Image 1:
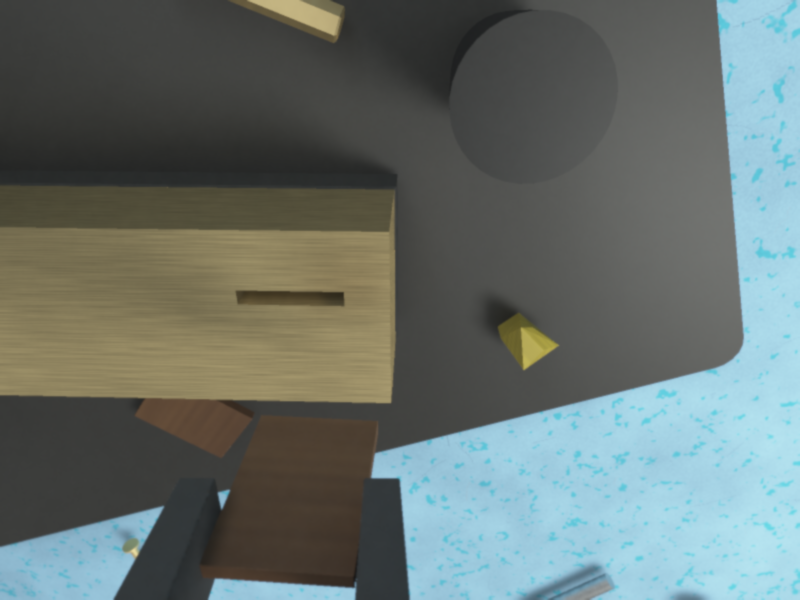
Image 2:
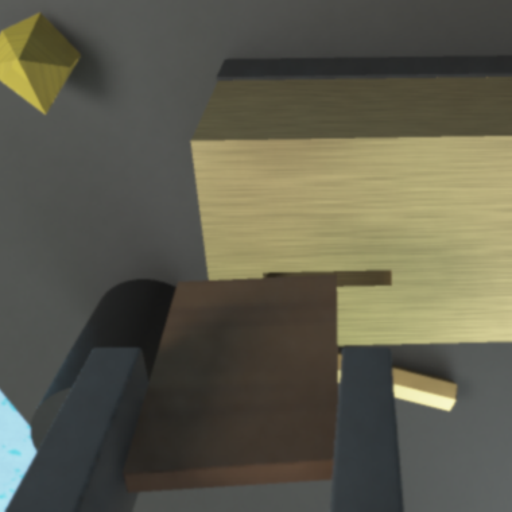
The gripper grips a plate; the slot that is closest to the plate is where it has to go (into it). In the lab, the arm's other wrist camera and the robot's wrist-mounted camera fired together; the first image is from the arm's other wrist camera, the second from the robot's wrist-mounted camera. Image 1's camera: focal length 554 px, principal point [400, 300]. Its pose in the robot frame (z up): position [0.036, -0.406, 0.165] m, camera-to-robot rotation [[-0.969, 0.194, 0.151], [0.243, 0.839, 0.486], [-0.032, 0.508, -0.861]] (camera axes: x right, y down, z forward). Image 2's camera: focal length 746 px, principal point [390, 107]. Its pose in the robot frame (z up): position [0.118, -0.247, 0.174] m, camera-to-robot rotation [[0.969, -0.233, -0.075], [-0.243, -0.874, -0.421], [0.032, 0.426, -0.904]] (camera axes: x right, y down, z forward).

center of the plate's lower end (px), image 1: [319, 423]
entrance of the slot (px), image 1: [290, 298]
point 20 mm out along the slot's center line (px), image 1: [272, 343]
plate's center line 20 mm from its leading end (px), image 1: [300, 492]
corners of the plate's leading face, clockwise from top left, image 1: [261, 414], [377, 420], [378, 432], [263, 426]
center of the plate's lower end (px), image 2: [258, 285]
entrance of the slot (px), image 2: [327, 279]
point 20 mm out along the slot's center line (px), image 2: [323, 345]
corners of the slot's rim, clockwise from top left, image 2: [262, 272], [391, 269], [391, 285], [264, 288]
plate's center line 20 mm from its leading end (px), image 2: [247, 371]
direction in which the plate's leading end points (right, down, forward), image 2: [-0.07, -0.43, 0.90]
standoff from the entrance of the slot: 25.4 mm
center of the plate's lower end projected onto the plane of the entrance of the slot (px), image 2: [274, 206]
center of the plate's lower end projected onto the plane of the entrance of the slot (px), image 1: [334, 358]

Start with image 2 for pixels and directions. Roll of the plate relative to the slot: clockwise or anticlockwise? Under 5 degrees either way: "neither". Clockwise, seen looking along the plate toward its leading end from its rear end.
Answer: neither

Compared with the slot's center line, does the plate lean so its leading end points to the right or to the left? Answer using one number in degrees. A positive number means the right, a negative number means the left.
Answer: -2

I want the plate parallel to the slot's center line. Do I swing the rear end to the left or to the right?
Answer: left

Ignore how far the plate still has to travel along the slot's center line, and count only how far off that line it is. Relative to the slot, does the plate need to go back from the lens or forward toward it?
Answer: Back from the lens, 16.9 mm.

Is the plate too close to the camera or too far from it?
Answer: Too close
